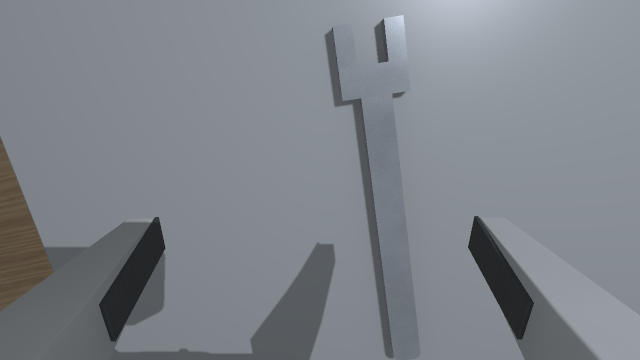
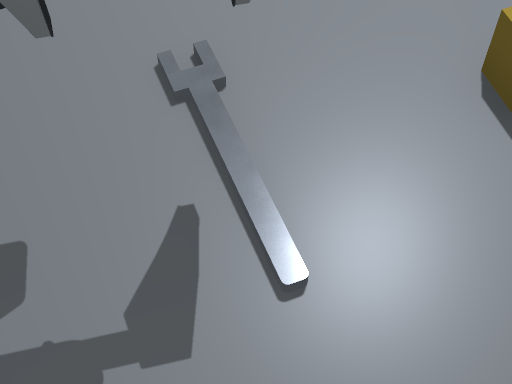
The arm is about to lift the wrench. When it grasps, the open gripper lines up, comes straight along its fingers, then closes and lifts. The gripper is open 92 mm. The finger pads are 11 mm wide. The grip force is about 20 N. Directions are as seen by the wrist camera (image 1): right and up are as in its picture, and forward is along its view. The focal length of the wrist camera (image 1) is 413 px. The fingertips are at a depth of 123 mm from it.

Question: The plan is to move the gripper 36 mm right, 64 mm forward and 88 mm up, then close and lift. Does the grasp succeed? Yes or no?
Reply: No

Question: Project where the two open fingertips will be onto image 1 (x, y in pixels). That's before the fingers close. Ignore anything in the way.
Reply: (296, 19) and (498, 19)

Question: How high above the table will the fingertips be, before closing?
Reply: 29 mm

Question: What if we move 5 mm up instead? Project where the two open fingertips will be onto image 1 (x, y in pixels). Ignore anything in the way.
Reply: (162, 214) and (470, 213)

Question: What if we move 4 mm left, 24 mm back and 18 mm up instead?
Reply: (106, 170) and (489, 169)

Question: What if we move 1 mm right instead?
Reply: (165, 232) and (473, 231)
